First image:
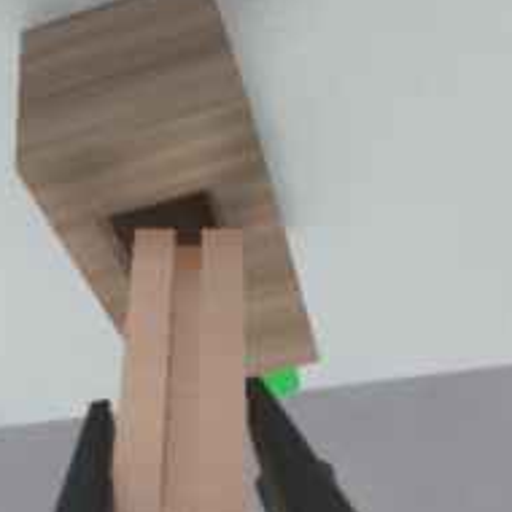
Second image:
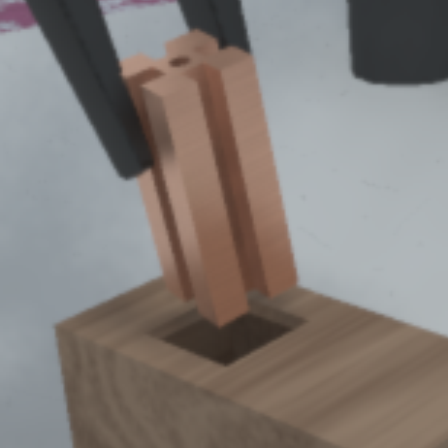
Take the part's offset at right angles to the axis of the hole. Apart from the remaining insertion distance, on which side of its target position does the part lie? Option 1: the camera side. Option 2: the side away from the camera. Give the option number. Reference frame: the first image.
1
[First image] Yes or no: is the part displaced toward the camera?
Yes
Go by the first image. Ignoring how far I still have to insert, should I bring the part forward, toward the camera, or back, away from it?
I should bring it back.
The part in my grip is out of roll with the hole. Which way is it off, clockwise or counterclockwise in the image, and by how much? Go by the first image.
Clockwise, by 12°.
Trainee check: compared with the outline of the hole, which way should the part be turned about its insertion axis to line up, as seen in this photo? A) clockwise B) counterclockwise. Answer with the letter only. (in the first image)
B
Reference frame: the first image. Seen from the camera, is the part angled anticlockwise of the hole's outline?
No
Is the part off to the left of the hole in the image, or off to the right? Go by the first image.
It's off to the right.
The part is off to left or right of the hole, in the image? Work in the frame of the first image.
Right
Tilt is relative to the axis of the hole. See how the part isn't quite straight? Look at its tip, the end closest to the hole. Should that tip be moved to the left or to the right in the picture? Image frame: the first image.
Left
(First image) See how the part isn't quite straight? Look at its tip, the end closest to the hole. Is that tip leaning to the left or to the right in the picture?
Right
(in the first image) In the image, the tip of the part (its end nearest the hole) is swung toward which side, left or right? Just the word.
right
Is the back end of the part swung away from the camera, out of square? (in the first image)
Yes
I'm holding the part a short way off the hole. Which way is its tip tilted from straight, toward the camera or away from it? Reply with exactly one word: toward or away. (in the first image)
toward
